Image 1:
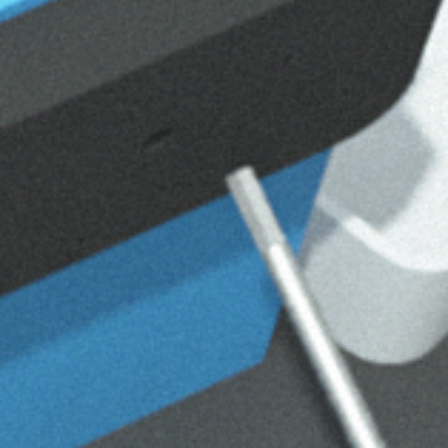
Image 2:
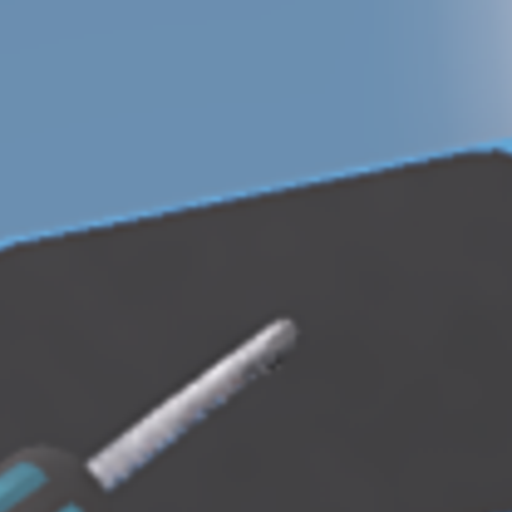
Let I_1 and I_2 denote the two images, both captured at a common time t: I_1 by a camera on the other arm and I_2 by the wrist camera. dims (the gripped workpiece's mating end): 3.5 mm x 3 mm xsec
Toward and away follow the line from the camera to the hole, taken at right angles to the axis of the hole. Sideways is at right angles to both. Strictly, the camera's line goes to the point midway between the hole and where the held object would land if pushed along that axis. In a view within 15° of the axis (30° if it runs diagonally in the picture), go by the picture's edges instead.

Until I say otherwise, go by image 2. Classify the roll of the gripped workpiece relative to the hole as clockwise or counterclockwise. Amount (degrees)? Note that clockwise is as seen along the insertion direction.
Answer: Can't tell exactly from this view: probably between 15° clockwise and 19° counterclockwise. I'd look again from closer, or from another side.
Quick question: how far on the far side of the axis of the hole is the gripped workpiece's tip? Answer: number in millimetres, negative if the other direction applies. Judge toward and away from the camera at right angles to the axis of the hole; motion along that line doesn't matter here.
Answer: -5.4
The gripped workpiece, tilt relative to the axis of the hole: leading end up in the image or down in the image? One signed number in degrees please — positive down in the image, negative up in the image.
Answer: -16
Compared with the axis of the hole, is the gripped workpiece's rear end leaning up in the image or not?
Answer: No
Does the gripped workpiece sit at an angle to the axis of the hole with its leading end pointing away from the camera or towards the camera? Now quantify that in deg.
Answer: 4° away
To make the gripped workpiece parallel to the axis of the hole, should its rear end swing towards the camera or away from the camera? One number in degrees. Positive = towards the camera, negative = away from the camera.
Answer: -4
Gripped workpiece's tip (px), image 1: [237, 172]
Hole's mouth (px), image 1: [157, 141]
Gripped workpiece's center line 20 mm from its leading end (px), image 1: [310, 325]
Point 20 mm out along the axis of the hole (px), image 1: [241, 274]
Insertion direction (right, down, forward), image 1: [-0.45, -0.83, 0.31]
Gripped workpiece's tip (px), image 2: [286, 333]
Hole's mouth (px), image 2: [268, 354]
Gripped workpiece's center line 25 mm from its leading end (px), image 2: [214, 388]
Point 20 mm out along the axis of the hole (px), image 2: [206, 347]
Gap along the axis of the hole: 8.5 mm
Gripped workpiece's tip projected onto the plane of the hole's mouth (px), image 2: [311, 336]
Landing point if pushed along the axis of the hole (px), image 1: [202, 116]
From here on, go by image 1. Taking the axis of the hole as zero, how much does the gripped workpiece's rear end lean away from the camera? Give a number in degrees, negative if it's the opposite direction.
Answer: 15
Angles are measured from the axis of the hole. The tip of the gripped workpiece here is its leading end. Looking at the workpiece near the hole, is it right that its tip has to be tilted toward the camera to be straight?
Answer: No
